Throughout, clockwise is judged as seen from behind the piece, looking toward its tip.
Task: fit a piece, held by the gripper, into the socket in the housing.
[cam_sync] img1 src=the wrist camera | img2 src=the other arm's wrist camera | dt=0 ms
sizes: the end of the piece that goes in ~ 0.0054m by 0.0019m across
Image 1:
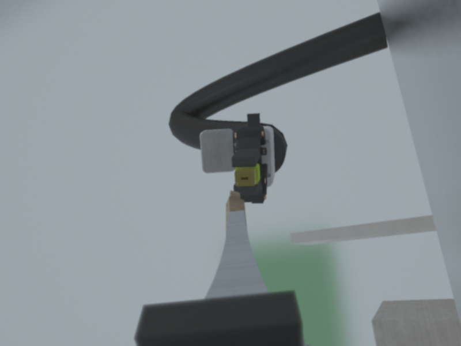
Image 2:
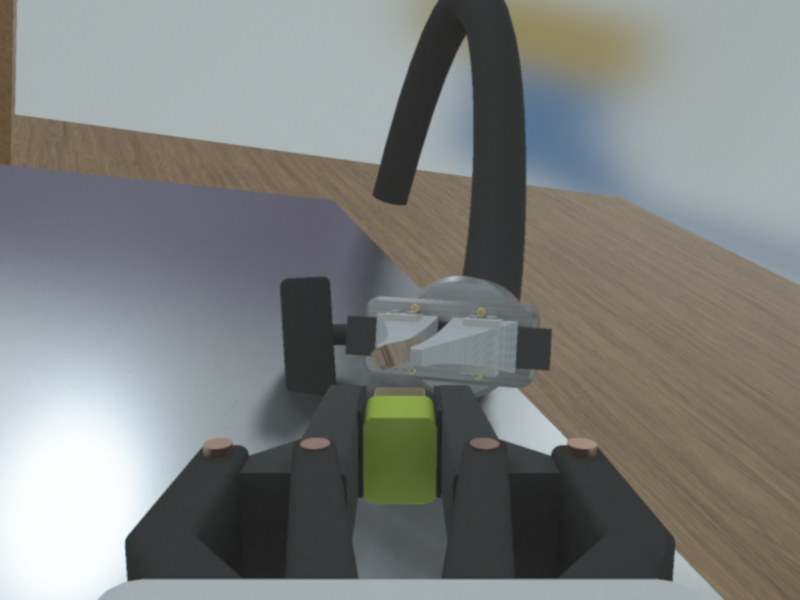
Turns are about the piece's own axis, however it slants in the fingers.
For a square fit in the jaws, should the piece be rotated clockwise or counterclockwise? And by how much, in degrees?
26 deg counterclockwise
